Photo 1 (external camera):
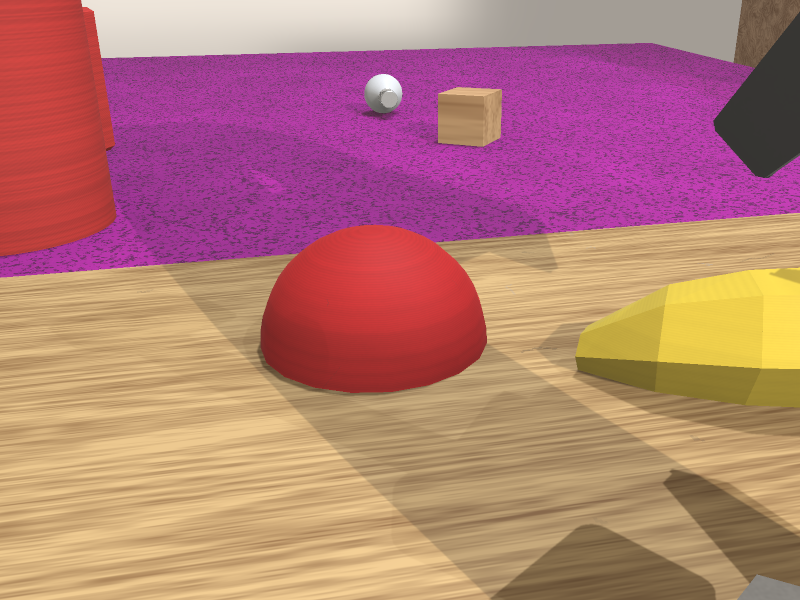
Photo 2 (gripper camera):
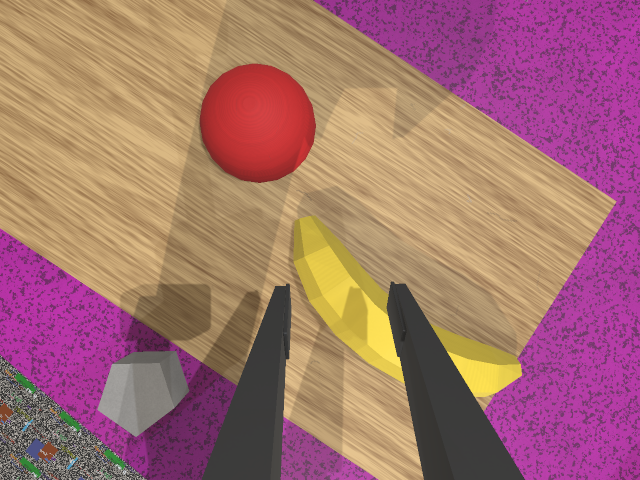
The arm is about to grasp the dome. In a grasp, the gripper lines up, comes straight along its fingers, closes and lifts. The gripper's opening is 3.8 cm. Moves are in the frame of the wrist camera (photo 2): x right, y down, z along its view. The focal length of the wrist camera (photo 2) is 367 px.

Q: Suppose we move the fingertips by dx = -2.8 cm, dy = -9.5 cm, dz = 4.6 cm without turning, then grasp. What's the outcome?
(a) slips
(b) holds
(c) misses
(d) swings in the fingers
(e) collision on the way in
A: e
